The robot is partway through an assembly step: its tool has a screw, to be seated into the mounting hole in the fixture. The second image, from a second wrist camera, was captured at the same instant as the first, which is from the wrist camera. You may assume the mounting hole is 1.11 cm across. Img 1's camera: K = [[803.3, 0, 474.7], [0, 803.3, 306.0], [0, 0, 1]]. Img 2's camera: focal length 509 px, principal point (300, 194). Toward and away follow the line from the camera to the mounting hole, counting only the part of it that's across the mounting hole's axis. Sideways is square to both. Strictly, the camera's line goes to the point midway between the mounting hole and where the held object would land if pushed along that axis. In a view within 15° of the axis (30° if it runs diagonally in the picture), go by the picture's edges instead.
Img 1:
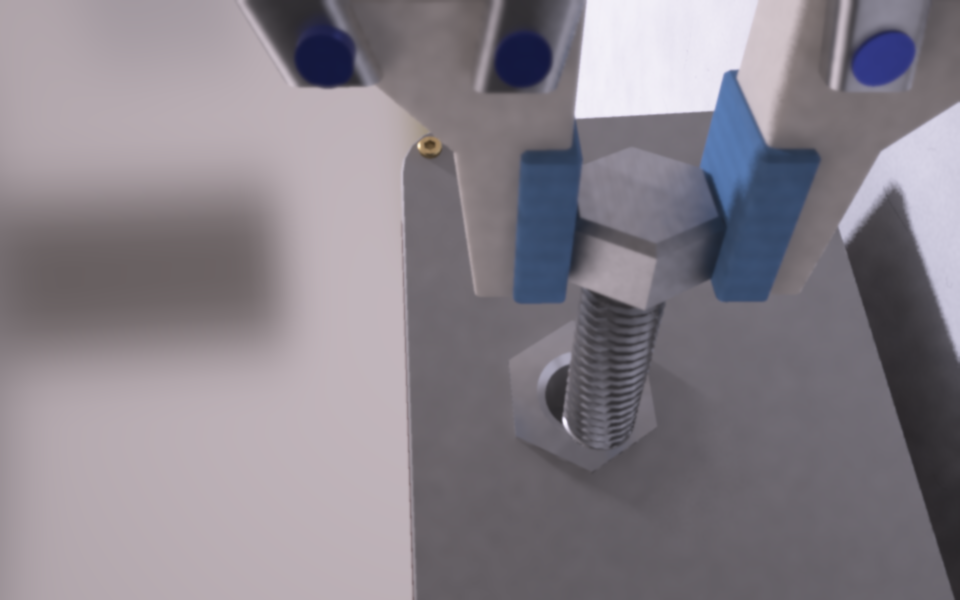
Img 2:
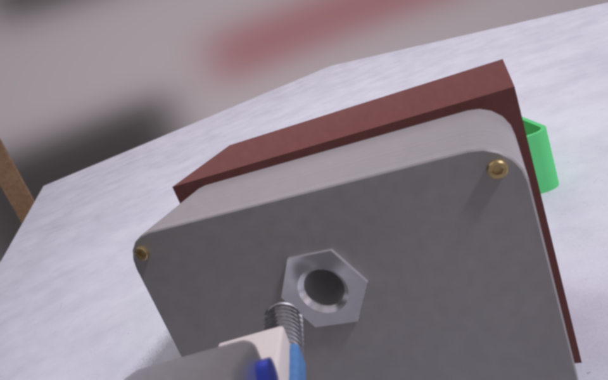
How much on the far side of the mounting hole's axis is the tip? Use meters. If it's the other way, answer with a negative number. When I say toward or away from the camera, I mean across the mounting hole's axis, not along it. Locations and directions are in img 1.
-0.0072
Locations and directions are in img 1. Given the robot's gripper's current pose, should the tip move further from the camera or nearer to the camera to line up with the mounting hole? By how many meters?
0.0072 m further
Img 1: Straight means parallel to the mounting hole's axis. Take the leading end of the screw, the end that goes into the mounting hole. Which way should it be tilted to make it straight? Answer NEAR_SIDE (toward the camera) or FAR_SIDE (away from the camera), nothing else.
FAR_SIDE
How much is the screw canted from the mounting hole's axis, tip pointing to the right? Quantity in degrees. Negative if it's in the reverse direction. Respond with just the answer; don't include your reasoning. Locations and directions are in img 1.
6
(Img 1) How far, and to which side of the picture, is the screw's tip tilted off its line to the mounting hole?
6° to the right
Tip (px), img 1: (597, 422)
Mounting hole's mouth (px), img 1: (581, 392)
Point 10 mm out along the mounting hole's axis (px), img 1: (589, 368)
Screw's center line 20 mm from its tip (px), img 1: (617, 324)
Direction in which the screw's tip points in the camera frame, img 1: [-0.01, 0.69, 0.72]
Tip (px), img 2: (283, 318)
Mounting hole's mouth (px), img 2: (322, 290)
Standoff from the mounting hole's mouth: 0.0102 m
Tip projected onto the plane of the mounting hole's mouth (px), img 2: (295, 295)
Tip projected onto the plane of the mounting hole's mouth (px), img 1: (588, 443)
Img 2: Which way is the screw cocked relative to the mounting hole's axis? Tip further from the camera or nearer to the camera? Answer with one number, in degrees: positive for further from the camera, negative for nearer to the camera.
11
